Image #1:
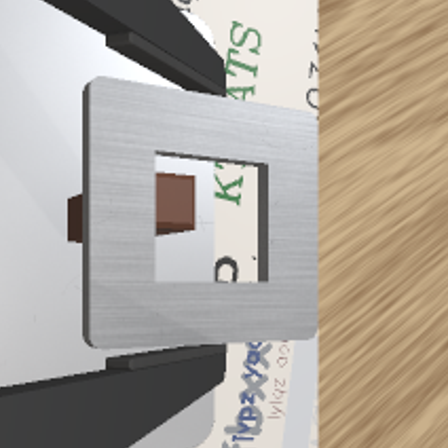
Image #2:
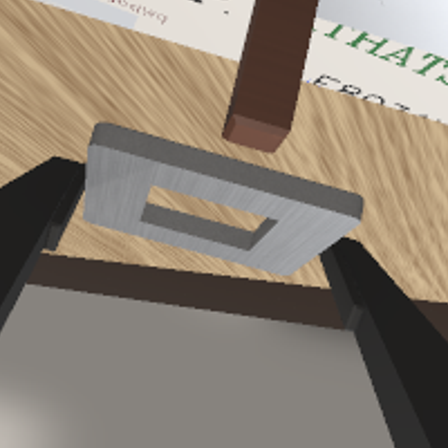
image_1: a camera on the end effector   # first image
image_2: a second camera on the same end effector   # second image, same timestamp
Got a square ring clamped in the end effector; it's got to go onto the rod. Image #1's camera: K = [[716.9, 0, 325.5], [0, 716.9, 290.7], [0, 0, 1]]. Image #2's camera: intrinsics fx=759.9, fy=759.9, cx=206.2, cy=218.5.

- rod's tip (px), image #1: [171, 200]
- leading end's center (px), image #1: [204, 221]
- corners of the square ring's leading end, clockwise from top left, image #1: [82, 79], [305, 117], [306, 338], [82, 348]
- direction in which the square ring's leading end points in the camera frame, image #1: [-0.58, 0.00, 0.82]
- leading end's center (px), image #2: [209, 200]
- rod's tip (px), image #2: [253, 139]
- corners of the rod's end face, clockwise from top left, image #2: [236, 123], [281, 136], [269, 153], [226, 141]
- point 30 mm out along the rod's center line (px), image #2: [219, 285]
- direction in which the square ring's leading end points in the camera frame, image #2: [0.22, -0.92, 0.31]
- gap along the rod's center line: 14.4 mm
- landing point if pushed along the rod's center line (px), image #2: [226, 132]
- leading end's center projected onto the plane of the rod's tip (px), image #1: [174, 227]

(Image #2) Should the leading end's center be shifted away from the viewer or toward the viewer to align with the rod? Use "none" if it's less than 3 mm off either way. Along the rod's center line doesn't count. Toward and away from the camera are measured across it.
none

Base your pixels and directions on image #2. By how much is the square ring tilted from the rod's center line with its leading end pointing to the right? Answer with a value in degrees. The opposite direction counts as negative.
0

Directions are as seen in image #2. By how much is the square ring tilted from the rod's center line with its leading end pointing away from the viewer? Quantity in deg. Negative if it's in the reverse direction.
0

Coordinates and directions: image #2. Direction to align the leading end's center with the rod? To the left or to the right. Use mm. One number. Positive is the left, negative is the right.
-5.5

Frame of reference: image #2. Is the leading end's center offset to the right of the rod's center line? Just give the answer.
no
